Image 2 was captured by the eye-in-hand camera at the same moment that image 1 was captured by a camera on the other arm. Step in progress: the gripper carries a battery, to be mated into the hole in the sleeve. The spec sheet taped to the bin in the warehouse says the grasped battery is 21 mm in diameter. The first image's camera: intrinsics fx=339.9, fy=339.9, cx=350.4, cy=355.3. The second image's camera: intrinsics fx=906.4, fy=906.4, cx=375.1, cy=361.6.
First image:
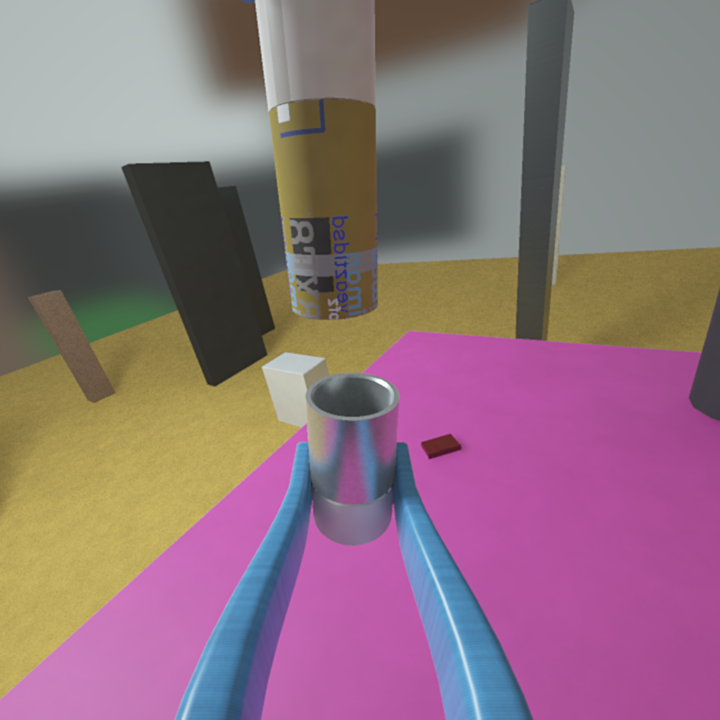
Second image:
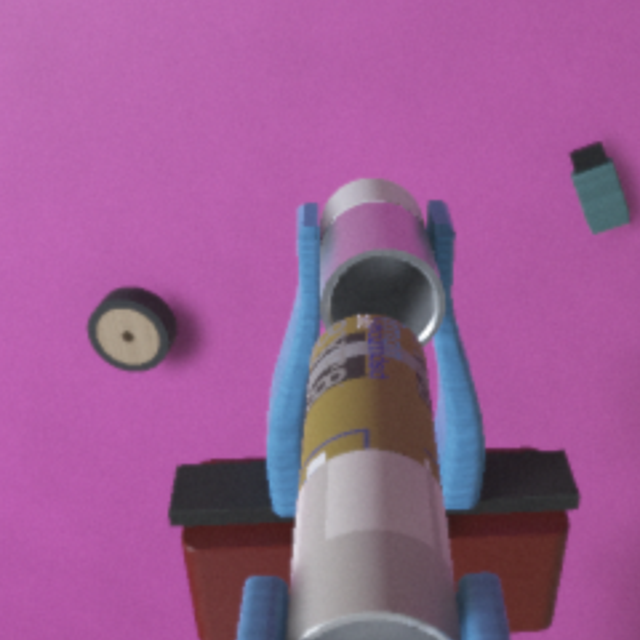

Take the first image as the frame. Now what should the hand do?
Tilt the battery's rear end 2 degrees to the right, pivoting on its leading end. Move the battery 4.2 mm to the right and 0.6 mm toward the viewer. Then push it straight in.
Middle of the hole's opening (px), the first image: [352, 393]
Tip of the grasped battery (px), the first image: [335, 307]
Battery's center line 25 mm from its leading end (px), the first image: [328, 195]
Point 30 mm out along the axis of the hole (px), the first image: [352, 284]
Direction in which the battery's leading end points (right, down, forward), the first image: [0.04, 0.91, 0.42]
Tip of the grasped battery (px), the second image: [368, 364]
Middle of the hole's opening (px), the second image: [383, 307]
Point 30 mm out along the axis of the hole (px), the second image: [393, 382]
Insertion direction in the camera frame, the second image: [-0.06, -0.50, 0.87]
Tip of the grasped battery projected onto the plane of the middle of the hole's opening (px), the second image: [362, 305]
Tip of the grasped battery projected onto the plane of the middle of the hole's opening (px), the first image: [337, 392]
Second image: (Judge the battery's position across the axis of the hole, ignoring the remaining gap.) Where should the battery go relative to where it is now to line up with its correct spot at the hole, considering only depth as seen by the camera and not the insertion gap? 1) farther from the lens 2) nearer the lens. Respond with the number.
1
